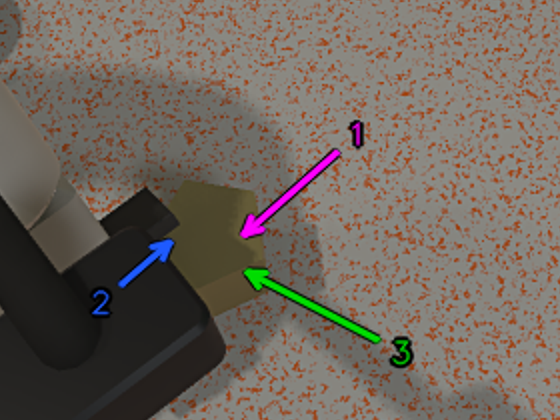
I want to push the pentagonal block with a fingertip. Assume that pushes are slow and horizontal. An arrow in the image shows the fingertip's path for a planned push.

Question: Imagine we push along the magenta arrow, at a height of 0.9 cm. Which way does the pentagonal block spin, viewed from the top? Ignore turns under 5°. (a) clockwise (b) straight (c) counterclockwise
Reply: b
